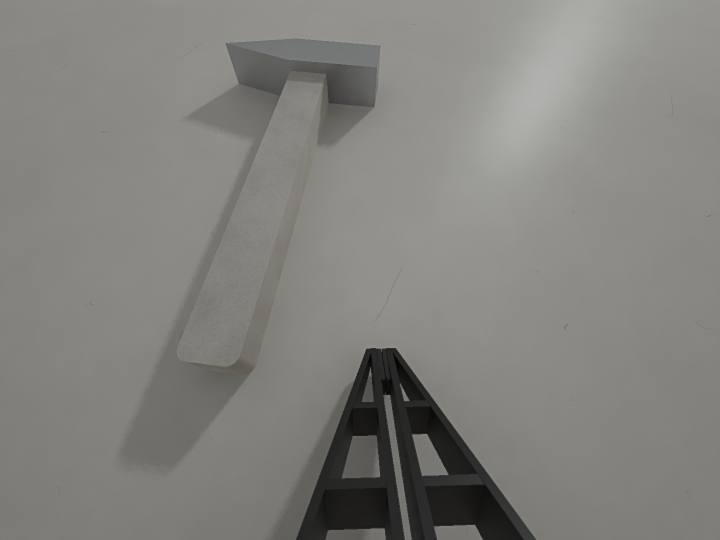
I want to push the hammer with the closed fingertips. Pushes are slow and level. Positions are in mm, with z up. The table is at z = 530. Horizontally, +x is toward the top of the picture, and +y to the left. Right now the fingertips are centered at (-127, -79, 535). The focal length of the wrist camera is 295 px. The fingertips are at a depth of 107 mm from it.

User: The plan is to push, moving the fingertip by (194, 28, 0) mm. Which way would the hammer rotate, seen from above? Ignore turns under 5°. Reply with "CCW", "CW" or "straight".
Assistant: CCW
